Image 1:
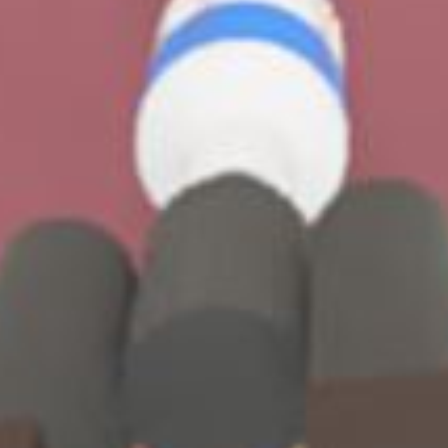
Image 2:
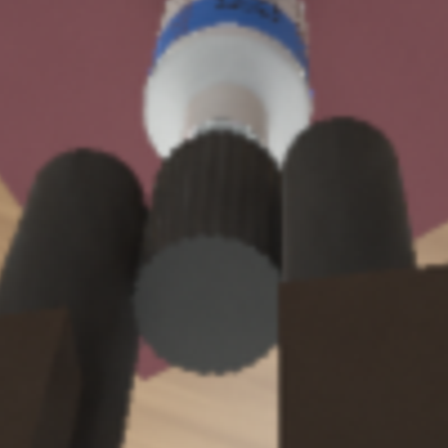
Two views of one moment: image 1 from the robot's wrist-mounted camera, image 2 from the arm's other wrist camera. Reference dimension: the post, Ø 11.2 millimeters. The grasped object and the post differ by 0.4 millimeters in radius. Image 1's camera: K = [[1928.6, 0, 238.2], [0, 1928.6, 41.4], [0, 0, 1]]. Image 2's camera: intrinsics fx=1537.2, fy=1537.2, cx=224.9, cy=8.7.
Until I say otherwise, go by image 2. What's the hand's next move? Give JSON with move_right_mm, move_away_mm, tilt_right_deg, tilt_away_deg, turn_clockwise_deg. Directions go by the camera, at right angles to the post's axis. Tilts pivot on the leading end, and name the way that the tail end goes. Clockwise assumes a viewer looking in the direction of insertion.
{"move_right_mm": -0.1, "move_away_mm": 0.0, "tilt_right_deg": 0, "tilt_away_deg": 0, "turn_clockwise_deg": 0}
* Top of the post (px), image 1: (235, 212)
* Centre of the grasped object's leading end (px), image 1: (230, 252)
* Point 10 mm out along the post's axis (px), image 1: (231, 254)
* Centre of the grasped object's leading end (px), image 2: (220, 193)
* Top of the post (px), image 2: (222, 161)
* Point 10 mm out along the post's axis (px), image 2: (219, 194)
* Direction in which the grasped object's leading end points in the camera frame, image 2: [0.03, -0.31, 0.95]
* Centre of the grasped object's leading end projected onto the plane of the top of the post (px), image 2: (223, 161)
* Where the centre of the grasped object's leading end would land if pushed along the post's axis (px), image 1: (234, 212)
